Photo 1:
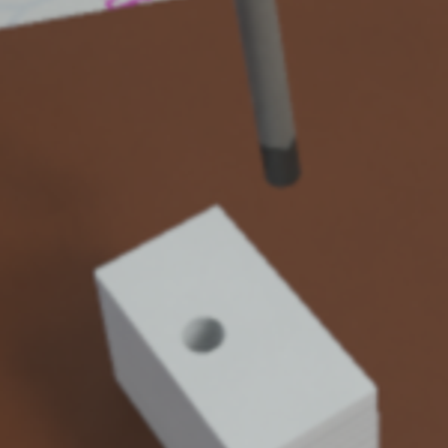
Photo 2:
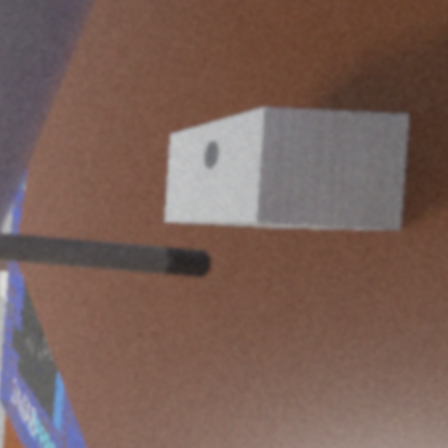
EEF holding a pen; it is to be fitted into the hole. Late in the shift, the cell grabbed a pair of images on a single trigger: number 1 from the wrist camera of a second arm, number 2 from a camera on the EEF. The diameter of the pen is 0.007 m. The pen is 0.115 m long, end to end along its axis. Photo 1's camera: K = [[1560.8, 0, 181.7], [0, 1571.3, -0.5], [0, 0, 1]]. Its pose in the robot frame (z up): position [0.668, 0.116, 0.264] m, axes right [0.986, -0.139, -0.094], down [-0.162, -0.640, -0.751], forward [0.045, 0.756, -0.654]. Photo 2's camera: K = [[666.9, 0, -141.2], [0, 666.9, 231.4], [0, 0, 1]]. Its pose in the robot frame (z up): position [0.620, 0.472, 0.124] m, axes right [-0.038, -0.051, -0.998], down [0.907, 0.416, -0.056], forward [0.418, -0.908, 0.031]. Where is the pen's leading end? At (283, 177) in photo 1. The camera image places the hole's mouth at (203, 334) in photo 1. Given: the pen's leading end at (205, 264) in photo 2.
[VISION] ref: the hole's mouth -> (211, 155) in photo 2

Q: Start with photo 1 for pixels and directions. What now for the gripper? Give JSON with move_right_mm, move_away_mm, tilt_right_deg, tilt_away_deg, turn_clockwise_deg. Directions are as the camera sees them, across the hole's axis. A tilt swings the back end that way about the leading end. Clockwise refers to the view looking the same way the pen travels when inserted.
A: {"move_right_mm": -17.9, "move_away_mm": -28.8, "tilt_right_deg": 3, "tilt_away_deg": -3, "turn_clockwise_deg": 0}
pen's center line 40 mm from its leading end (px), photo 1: (257, 16)
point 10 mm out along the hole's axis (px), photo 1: (198, 299)
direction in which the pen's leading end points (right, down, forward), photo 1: [0.16, 0.77, 0.62]
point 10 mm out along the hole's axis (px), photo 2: (174, 153)
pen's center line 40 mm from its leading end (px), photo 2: (49, 250)
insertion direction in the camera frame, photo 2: [1.00, 0.06, -0.03]
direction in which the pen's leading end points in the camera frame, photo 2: [1.00, 0.09, 0.04]
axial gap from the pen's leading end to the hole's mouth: 7.6 mm
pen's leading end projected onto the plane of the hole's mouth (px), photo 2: (236, 265)
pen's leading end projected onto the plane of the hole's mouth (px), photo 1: (285, 204)
